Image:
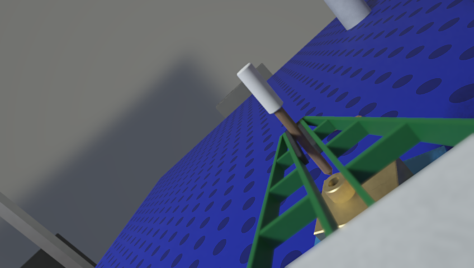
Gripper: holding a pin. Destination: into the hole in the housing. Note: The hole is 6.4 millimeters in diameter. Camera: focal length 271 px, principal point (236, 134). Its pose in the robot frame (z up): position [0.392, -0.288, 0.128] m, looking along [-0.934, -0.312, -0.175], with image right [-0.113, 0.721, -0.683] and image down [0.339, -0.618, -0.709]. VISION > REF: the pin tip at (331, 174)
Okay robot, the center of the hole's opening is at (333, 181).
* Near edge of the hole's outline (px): (335, 184)
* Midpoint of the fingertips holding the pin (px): (294, 129)
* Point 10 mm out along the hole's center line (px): (320, 168)
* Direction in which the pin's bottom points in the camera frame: [0.65, 0.73, 0.22]
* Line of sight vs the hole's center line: 60°
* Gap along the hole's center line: 2.2 mm
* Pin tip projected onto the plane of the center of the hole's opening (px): (334, 177)

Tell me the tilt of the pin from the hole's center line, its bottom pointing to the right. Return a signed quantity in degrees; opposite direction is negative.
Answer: -2

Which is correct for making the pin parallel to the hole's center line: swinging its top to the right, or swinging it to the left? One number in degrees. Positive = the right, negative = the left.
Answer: -2

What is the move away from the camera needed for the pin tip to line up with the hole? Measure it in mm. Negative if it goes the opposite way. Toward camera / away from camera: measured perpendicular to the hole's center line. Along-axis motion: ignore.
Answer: -2.9

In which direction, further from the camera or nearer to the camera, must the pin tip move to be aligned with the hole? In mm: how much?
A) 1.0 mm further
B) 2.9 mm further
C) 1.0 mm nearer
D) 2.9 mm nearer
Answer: D

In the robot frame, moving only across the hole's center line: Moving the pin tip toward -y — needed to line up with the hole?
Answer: Yes

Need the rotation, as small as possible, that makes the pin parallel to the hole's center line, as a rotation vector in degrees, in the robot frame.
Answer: [3, -2, 0]

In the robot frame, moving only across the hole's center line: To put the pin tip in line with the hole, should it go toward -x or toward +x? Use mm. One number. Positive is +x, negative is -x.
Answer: 3.2

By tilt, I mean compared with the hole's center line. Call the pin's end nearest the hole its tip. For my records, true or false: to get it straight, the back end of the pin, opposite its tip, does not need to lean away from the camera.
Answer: False

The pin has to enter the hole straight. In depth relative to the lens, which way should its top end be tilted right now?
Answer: Away from the lens
